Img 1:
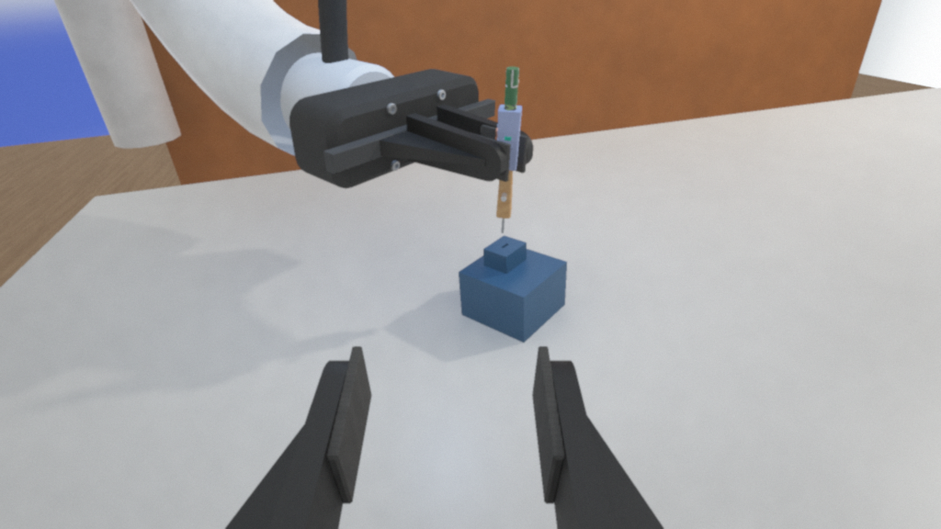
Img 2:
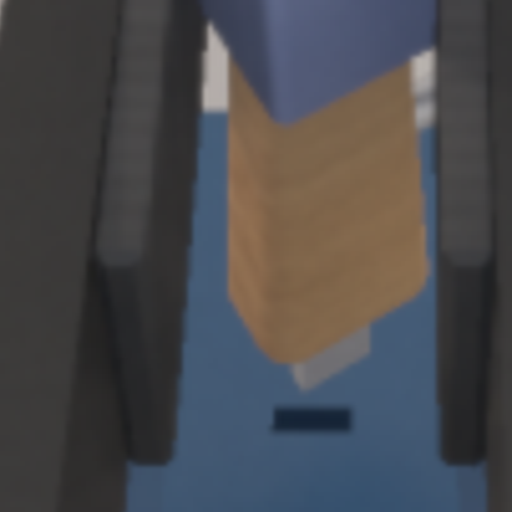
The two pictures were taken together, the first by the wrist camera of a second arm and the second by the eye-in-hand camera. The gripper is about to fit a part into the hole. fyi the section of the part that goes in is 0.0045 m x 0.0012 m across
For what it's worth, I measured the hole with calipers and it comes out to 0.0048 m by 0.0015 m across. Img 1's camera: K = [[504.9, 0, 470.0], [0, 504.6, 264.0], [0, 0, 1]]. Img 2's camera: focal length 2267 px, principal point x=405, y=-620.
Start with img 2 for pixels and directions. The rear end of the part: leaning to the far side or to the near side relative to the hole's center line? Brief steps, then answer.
If it were straight, the part would be seen about 23° from end-on
It's seen about 27° from end-on
Its rear end leans 27 - 23 = 4° to the far side, so its tip points to the near side
Final answer: Far side
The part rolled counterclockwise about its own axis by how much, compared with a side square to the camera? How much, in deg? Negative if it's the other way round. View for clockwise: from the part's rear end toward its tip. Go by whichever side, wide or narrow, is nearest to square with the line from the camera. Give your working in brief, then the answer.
Across its tip, its midline runs from x=297, y=385 to x=365, y=344
Square to the camera, that would run from x=292, y=367 to x=371, y=362
So it's rolled about 28° counterclockwise
Final answer: 28
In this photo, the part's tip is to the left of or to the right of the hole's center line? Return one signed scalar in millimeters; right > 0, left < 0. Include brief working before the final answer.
Tip at x=331, y=364, hole at x=312, y=419
Gap along the axis ≈ 8.5 mm
Pushed straight in, it lands at x=332, y=425
Its miss has a component of 20.0 px right
Scale that way ≈ 16.81 px/mm
Offset = 20.0 / 16.81 = 1.2 mm
Final answer: 1.2
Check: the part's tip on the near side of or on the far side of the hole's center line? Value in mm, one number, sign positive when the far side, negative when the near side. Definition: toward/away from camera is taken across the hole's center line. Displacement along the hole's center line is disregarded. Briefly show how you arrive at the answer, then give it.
Img 2: tip at x=331, y=364, hole at x=312, y=419
Img 1: tip at x=502, y=230, hole at x=505, y=245
Let g be the gap along the axis, d the offset away from img 2's camera, and s the offset to the right in img 2
s ≈ 1.2 mm
In img 2 it looks 2.8 mm out along the axis: 0.37 g + 0.93 d - 0.01 s = 2.8
In img 1 it looks 7.1 mm out along the axis: 0.88 g - 0.27 d - 0.4 s = 7.1
Solving: g = 8.5 mm, d = -0.4 mm
Final answer: -0.4
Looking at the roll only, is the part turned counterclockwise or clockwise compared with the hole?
Counterclockwise
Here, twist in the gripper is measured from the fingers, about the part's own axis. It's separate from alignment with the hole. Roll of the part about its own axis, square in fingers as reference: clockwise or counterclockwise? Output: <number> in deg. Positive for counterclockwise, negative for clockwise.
32
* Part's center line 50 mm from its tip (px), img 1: x=509, y=128
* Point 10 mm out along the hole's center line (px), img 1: x=504, y=227
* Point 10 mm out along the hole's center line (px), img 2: x=310, y=347
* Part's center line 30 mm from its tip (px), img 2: x=319, y=52
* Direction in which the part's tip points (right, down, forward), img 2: [0.00, 0.77, 0.63]
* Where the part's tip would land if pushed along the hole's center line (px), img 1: x=503, y=246
